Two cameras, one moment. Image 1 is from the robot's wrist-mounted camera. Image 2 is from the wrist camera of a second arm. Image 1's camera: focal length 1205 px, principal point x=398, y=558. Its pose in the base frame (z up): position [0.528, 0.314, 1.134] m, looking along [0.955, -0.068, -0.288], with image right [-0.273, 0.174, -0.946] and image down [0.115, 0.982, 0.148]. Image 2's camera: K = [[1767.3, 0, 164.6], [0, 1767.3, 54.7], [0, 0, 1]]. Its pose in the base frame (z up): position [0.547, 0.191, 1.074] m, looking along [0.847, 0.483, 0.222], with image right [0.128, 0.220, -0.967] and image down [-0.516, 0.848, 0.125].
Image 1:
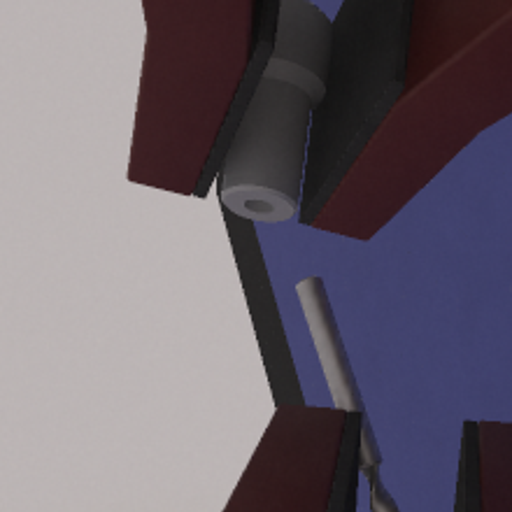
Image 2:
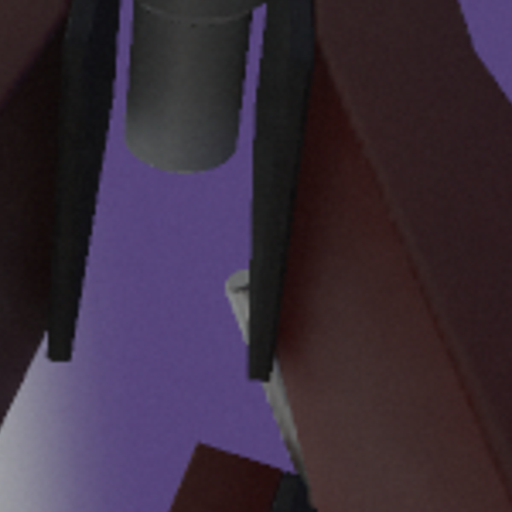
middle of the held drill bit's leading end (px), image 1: x=308, y=281
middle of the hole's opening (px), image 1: x=259, y=206
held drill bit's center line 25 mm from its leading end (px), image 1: x=378, y=492
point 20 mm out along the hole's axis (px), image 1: x=236, y=375
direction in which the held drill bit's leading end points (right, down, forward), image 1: [-0.31, -0.94, 0.11]
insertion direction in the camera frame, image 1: [0.11, -0.98, 0.15]
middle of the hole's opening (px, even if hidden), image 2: x=180, y=143
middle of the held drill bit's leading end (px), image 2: x=241, y=278
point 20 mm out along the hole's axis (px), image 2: x=161, y=340
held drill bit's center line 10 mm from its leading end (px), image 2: x=280, y=380
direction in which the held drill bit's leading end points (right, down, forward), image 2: [-0.33, -0.87, -0.38]
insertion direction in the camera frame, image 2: [0.07, -0.85, -0.53]
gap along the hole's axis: 9.1 mm
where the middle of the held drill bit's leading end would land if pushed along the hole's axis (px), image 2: x=253, y=183
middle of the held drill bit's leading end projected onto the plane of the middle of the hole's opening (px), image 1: x=318, y=204
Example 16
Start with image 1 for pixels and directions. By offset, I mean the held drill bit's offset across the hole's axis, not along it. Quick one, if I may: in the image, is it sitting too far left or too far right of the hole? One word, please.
right
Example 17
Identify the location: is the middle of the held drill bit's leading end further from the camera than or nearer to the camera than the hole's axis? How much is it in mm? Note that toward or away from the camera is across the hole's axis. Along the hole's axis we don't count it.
nearer, 3.2 mm
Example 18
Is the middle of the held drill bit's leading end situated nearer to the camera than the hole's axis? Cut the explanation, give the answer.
yes
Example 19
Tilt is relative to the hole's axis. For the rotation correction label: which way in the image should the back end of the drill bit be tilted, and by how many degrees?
Left, 25°
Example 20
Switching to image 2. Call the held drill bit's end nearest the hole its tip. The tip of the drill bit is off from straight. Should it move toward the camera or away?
toward
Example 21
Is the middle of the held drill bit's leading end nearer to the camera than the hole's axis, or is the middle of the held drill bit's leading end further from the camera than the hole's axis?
nearer
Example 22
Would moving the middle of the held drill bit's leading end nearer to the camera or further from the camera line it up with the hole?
further
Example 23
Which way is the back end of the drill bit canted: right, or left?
It's canted right.
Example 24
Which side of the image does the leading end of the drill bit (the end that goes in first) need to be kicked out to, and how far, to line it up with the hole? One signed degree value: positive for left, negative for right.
-24°
